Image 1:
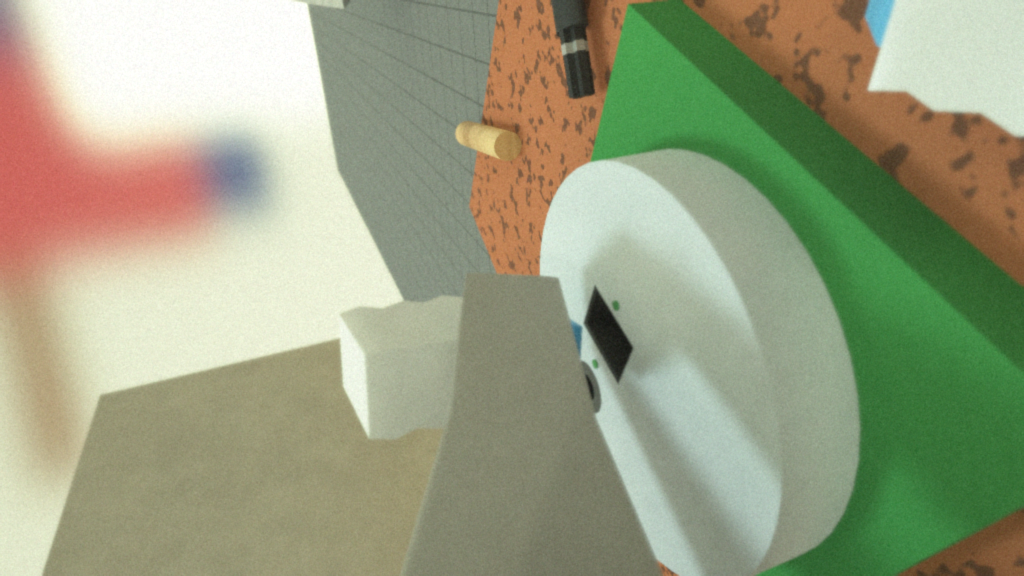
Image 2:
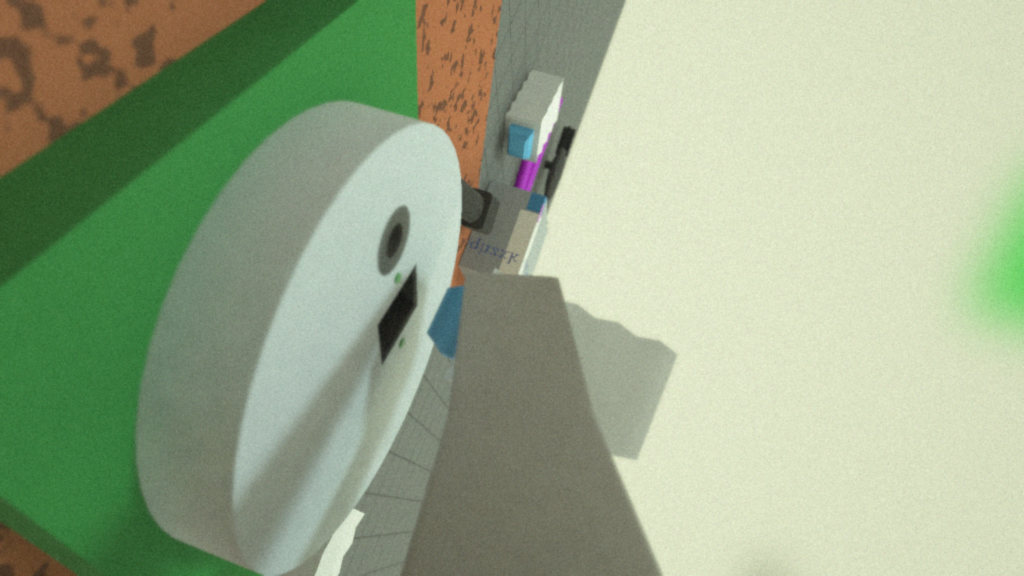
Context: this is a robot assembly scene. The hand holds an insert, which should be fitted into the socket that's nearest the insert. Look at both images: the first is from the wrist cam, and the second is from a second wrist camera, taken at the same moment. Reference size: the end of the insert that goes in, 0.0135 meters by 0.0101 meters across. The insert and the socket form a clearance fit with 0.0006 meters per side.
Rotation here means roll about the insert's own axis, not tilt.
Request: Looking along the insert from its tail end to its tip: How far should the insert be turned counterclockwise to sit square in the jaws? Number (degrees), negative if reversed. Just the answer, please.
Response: -30

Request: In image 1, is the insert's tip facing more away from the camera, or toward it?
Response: Away
